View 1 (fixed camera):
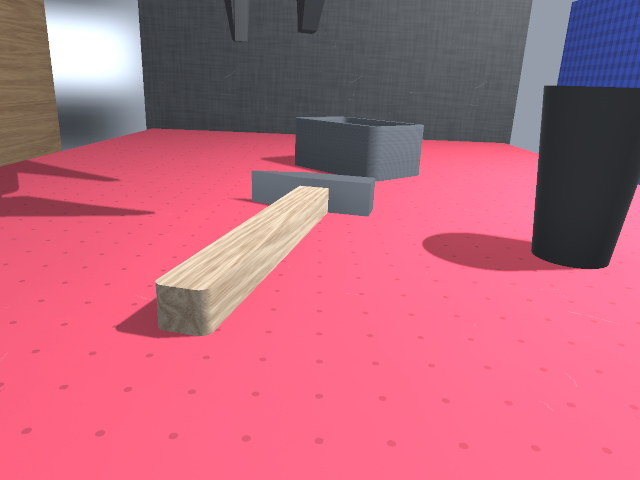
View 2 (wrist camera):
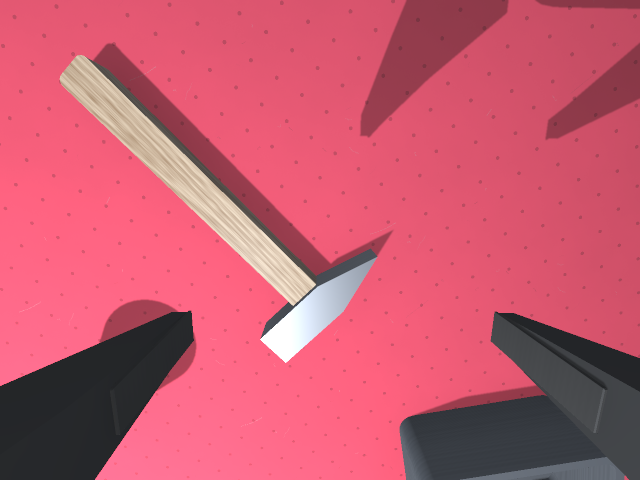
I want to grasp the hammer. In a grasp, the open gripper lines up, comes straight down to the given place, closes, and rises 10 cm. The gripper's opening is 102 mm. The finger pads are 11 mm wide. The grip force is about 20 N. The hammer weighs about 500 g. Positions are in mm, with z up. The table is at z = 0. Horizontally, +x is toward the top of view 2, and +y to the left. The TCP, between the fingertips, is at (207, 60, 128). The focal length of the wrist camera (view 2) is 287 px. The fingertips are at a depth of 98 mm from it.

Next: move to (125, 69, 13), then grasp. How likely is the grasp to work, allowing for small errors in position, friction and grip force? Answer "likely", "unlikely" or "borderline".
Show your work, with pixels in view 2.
Open fingertips: (251, 352) and (381, 352)
Their height above the table: 13 mm
Way in: clear.
The fingers overlap it by 13 mm from their tips.
They meet a corner or a slope.
That's too steep for friction to hold.
Answer: unlikely
